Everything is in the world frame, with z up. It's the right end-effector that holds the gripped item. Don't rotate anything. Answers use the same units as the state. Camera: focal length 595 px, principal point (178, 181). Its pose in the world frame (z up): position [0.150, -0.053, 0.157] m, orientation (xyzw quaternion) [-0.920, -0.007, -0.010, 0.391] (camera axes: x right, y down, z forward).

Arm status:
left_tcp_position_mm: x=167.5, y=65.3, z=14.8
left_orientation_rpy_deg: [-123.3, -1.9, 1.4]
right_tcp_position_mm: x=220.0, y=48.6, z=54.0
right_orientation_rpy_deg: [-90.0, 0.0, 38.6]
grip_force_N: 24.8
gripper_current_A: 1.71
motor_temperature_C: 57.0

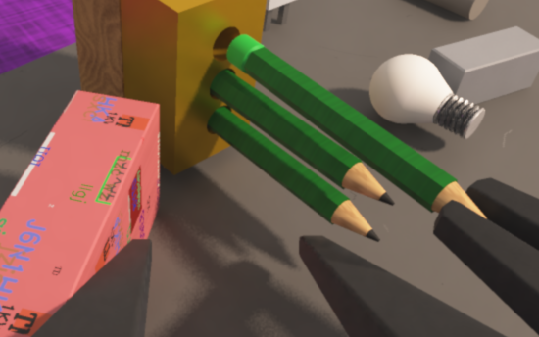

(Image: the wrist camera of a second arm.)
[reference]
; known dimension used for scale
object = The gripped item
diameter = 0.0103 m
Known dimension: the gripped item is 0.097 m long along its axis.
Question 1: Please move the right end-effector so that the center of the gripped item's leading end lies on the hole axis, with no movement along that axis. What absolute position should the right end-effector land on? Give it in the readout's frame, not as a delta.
x=218.3, y=47.2, z=54.7
